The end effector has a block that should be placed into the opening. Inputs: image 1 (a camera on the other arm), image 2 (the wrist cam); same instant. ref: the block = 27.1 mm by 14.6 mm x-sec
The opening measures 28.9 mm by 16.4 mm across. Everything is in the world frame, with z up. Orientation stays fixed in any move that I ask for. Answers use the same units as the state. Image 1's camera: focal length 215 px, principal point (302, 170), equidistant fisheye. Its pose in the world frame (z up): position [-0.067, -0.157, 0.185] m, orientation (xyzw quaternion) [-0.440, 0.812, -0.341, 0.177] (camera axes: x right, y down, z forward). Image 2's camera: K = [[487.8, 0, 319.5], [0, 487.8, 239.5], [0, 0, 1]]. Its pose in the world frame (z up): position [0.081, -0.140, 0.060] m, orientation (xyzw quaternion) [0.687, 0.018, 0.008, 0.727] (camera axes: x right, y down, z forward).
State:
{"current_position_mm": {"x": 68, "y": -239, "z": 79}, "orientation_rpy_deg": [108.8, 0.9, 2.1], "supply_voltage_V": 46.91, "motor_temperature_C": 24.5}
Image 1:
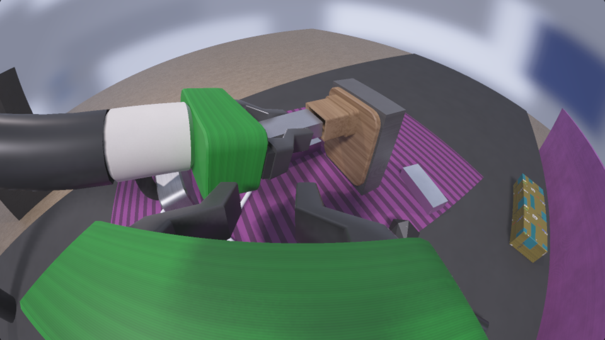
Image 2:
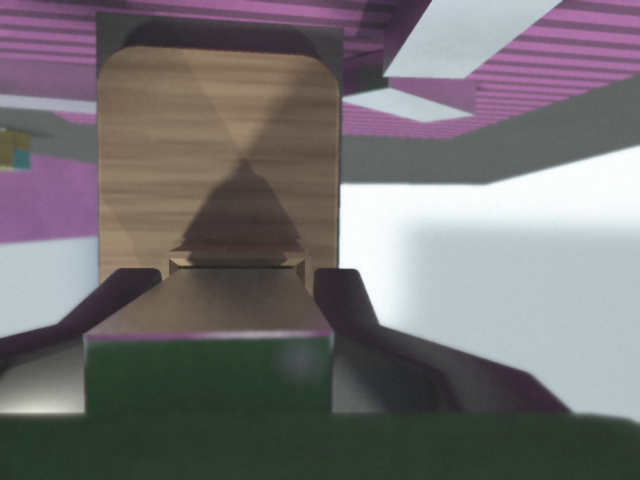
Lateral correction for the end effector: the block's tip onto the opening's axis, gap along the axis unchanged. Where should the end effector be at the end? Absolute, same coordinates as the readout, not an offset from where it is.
{"x": 68, "y": -239, "z": 79}
